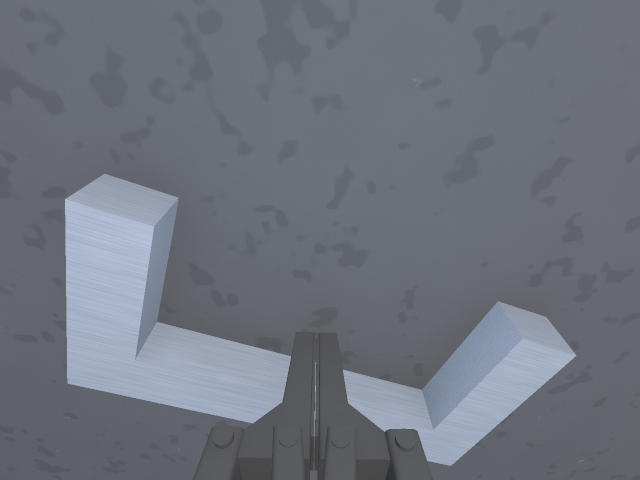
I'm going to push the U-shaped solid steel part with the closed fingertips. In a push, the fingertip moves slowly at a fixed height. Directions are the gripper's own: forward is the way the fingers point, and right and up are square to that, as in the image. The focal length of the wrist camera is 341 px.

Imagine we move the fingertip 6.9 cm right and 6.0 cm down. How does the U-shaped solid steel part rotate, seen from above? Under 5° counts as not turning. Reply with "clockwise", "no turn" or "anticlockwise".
clockwise

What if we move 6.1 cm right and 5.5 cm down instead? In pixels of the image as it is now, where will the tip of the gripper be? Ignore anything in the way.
[460, 441]

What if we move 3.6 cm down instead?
[315, 413]
